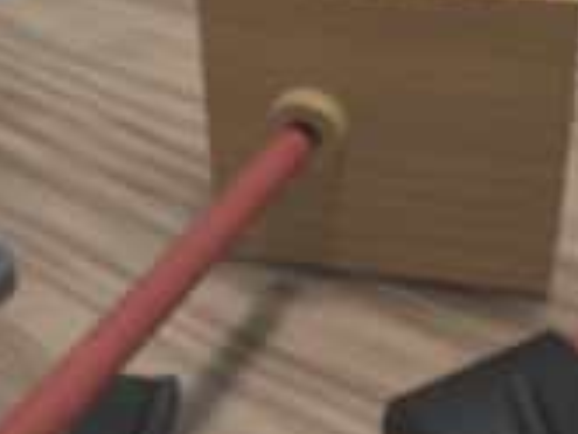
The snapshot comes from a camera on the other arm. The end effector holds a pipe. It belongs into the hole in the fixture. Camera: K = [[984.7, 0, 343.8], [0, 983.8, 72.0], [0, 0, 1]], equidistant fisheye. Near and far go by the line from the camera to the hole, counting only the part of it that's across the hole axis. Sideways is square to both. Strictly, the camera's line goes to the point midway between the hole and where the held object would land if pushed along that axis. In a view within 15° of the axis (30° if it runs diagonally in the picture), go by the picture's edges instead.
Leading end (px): (294, 146)
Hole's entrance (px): (302, 138)
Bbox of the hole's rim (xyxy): [283, 120, 321, 155]
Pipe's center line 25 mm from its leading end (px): (246, 198)
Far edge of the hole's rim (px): (294, 152)
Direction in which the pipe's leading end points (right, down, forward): [0.38, -0.39, 0.84]
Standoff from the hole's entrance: 4.4 mm
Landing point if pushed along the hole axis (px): (299, 137)
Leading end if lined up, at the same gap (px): (297, 147)

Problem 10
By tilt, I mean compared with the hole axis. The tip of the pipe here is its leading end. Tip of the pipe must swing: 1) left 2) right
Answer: 1

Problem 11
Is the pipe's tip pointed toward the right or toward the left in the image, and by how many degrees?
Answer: Toward the right, 8°
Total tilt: 9°
